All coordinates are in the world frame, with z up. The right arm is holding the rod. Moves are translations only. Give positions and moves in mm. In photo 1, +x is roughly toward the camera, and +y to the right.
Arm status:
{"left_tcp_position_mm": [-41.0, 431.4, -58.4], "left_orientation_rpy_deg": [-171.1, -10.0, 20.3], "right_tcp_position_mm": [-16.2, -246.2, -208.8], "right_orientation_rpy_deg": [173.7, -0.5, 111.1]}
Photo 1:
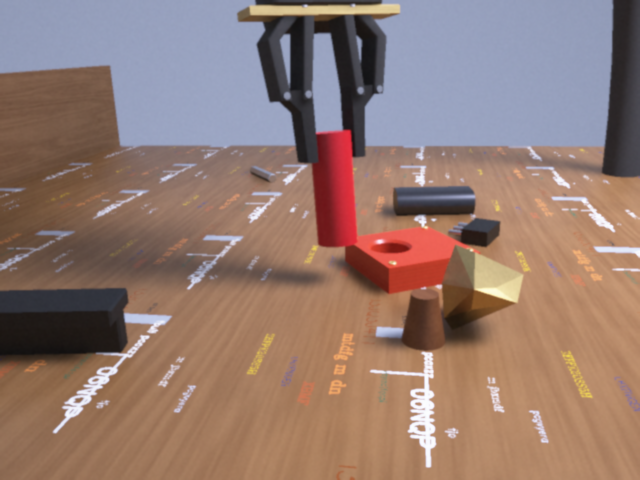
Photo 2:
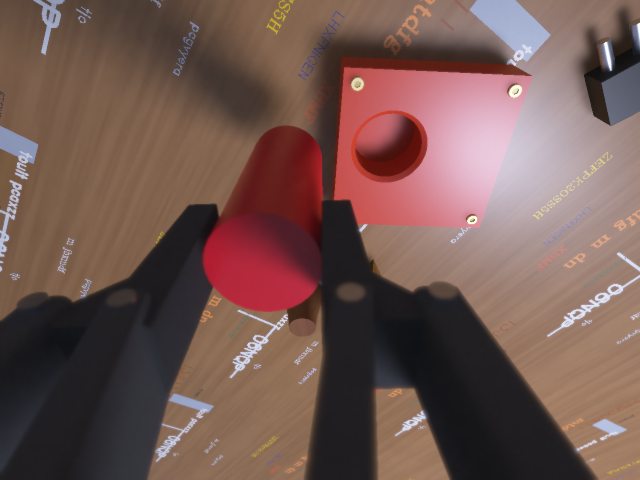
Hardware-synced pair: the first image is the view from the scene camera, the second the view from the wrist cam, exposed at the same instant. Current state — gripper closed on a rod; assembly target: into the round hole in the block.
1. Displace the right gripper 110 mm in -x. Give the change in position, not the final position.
[-110.0, 0.0, 0.0]
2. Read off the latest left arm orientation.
[-171.1, -10.0, 20.3]
